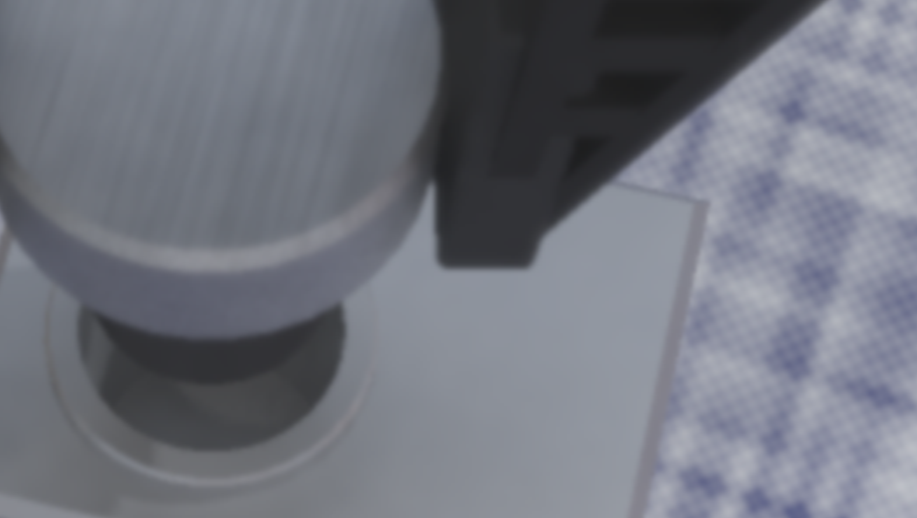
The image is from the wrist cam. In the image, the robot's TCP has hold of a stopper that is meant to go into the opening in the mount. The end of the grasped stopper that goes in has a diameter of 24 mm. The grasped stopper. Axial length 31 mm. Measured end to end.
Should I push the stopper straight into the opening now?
Yes. It's lined up and straight, so push it straight in.
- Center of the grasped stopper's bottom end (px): (210, 270)
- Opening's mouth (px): (211, 327)
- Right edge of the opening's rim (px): (345, 327)
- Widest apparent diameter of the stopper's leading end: 249 px
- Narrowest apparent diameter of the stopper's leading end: 223 px
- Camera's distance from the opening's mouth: 17.0 cm
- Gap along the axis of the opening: 10.6 mm
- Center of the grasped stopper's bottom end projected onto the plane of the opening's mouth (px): (210, 327)
